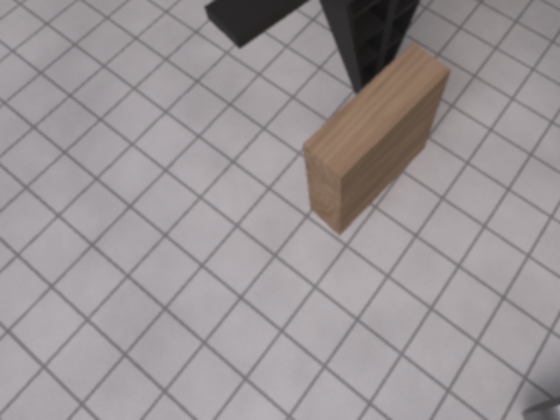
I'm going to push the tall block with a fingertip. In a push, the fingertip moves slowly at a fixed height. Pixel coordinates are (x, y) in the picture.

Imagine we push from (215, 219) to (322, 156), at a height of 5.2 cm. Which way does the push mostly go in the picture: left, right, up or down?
right

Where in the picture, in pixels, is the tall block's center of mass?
(373, 146)

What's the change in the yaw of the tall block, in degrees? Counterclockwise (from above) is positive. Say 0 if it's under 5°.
0
